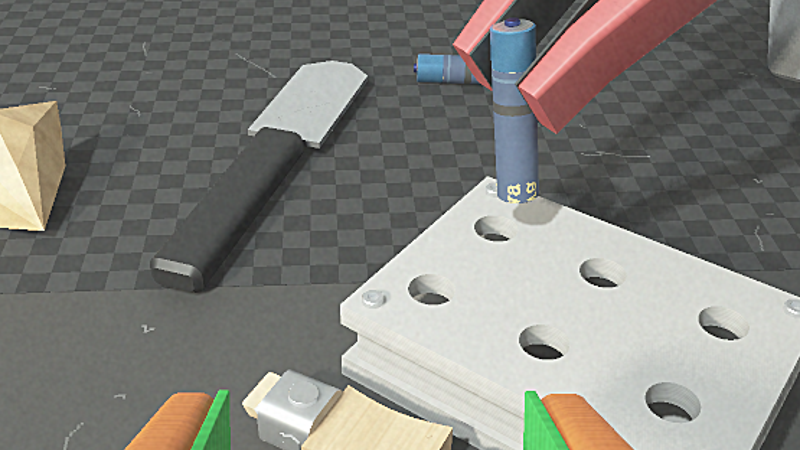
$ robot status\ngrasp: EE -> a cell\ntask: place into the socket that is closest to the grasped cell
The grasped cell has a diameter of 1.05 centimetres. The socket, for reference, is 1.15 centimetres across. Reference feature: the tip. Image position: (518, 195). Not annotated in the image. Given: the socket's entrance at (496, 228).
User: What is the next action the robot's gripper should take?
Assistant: Swing the cell's top 7.8 deg to the right and 7.5 deg toward the viewer, pivoting on its tip. Shift the cell 4.6 mm to the left. Then slide it straight in.

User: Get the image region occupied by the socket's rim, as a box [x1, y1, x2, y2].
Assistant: [474, 215, 517, 241]

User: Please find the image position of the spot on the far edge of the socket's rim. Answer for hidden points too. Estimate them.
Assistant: (497, 215)

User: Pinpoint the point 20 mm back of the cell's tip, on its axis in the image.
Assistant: (515, 121)

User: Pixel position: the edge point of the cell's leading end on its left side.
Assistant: (498, 195)

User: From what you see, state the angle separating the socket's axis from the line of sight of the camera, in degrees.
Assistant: 53.4

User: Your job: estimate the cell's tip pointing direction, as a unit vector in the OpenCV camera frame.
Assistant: [0.10, 0.87, 0.49]

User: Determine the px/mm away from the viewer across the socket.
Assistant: 2.3

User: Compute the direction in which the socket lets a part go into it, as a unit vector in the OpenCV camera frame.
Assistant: [-0.01, 0.79, 0.62]

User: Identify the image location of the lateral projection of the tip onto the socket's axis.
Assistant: (499, 194)

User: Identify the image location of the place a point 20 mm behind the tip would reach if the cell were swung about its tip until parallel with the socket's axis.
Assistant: (526, 127)

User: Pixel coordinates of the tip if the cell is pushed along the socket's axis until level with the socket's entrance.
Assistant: (513, 229)
